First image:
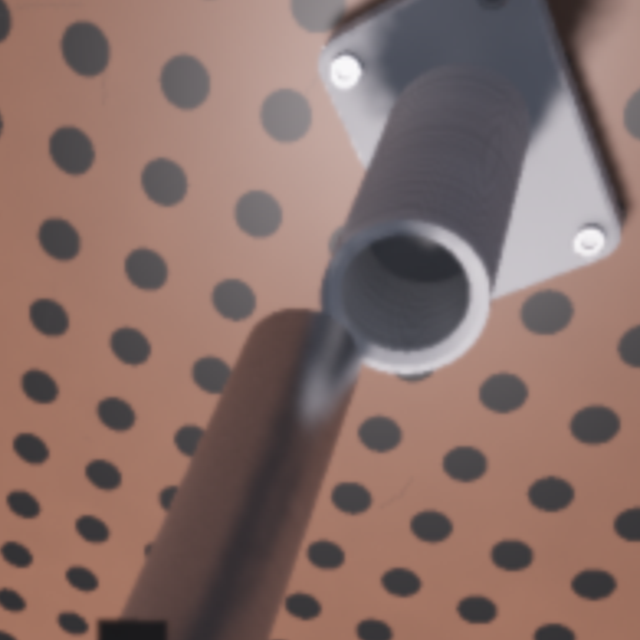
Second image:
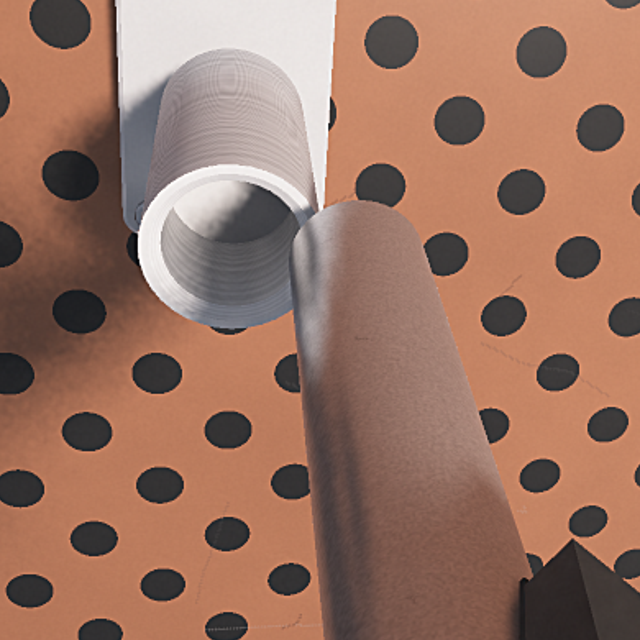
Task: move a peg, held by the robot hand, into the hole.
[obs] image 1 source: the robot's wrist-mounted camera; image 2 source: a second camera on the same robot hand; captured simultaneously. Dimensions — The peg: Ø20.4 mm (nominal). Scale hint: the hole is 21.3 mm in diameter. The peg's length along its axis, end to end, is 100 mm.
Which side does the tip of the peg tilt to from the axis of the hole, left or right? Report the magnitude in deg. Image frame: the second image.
0°

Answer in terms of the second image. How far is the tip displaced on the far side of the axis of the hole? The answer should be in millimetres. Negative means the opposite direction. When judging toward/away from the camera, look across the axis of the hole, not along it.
1.4

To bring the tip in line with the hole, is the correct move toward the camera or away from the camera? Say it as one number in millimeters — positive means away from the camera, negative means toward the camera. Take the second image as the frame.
-1.4

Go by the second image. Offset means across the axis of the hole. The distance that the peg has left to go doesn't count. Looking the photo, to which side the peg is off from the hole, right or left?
Right

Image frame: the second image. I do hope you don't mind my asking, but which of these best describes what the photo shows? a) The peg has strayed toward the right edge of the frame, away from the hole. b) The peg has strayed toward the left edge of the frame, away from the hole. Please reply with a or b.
a
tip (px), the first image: (301, 362)
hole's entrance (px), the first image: (402, 300)
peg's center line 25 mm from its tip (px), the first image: (265, 450)
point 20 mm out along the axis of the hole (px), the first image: (380, 369)
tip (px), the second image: (357, 262)
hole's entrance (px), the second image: (232, 249)
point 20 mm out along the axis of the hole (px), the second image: (232, 313)
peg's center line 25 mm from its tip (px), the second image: (375, 347)
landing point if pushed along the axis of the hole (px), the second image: (354, 247)
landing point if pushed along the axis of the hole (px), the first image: (308, 344)
